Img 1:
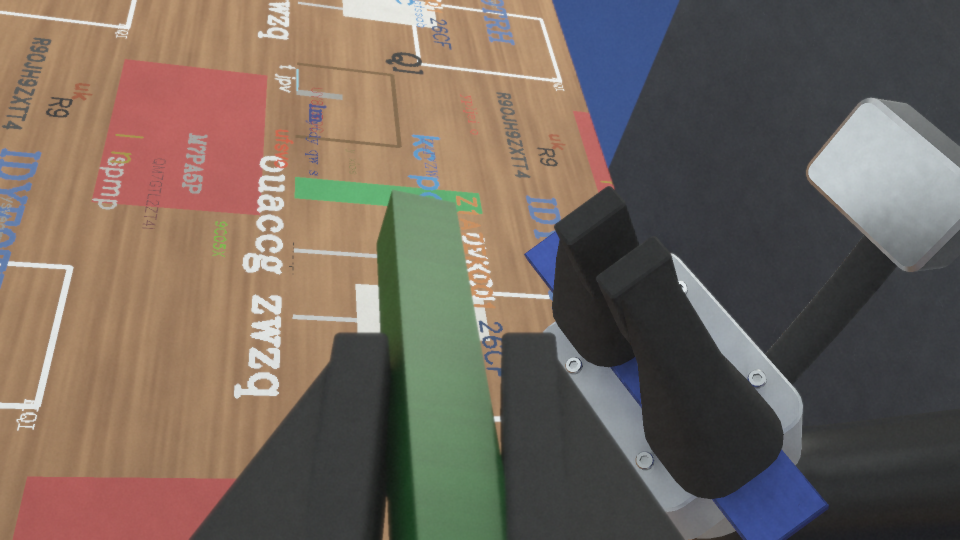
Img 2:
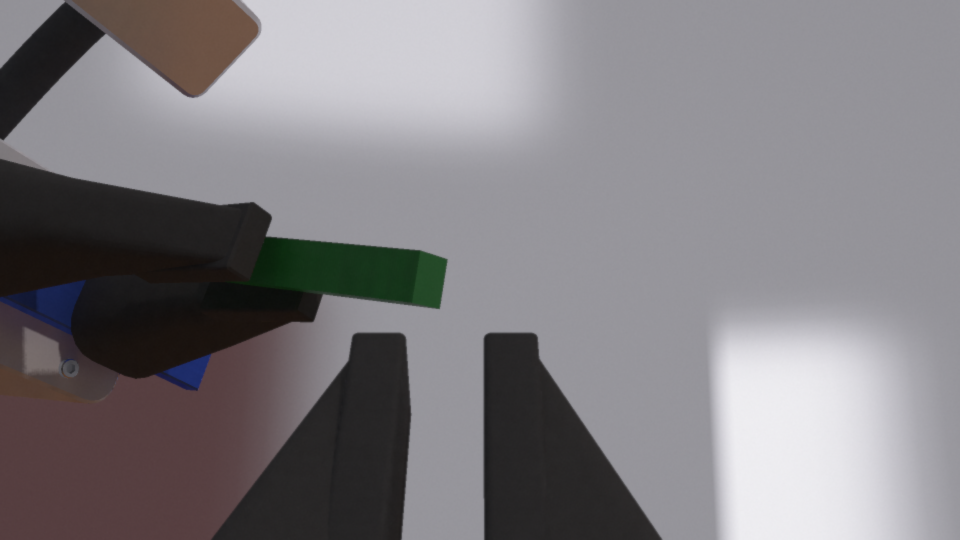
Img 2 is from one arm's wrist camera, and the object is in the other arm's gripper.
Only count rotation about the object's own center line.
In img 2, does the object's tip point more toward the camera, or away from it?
Toward

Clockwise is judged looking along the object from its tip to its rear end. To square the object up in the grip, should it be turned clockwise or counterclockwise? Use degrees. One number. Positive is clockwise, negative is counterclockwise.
17
